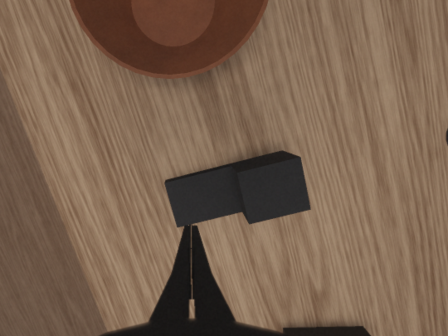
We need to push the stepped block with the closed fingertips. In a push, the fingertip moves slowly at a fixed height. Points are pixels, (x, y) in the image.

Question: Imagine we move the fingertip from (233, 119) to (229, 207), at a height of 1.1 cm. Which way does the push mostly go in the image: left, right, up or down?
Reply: down

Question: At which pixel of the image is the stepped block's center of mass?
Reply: (248, 187)

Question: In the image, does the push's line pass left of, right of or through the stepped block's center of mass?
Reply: Left of it

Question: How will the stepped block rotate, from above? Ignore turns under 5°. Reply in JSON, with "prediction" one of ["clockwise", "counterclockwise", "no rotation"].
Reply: {"prediction": "counterclockwise"}
